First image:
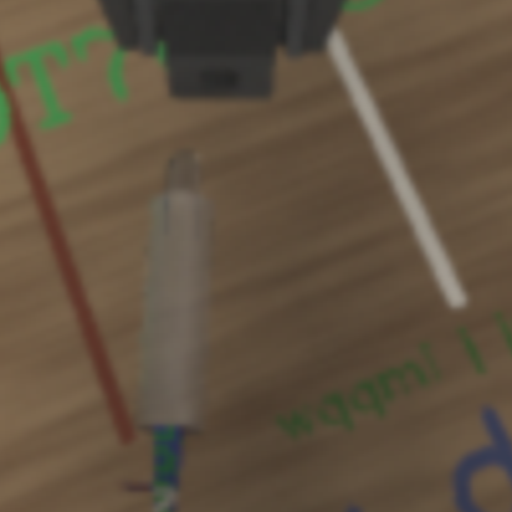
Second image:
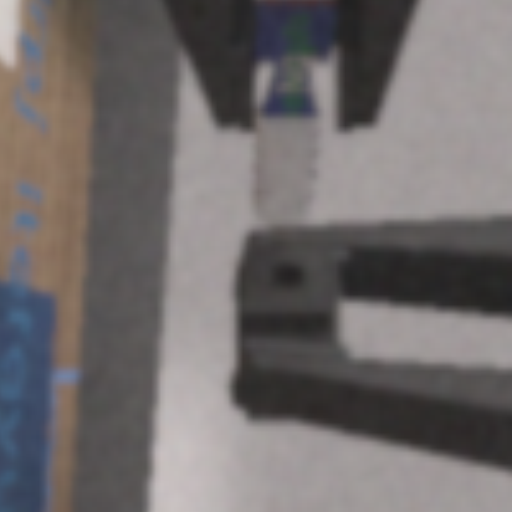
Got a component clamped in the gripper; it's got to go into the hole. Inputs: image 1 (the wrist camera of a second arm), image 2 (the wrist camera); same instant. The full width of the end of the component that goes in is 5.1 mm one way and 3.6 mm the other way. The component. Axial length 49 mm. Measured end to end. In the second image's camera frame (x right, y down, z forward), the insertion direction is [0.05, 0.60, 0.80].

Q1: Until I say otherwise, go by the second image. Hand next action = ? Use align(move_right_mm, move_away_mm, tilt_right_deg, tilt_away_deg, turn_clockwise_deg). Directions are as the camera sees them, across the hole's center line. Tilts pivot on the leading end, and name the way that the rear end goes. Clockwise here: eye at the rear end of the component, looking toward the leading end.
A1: align(0.3, -3.7, -4, -1, 1)

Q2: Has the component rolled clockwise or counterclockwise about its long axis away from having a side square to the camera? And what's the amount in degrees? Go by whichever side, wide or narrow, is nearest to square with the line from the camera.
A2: Can't tell exactly from this view: probably between 14° clockwise and 26° counterclockwise. I'd look again from closer, or from another side.

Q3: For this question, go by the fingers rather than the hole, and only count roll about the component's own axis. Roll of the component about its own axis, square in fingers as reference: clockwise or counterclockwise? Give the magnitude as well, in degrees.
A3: Can't tell exactly from this view: somewhere between 8° clockwise and 28° counterclockwise. I'd look again from closer, or from another side.
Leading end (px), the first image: (185, 154)
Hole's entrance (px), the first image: (220, 78)
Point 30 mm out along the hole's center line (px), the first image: (215, 357)
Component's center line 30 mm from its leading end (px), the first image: (168, 446)
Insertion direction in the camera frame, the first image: [0.03, -0.92, 0.40]
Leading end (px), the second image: (281, 227)
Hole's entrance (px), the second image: (286, 277)
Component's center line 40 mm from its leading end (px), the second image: (293, 54)
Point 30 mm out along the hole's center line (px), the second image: (280, 169)
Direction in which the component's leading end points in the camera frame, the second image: [-0.02, 0.62, 0.79]
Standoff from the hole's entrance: 8.6 mm
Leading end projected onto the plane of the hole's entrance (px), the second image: (283, 256)
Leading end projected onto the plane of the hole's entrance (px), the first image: (187, 79)

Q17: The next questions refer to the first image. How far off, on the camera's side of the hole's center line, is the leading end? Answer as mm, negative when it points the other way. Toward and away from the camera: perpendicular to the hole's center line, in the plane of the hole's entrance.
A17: -0.6

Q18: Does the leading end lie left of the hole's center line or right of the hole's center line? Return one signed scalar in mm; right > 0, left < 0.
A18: -3.6
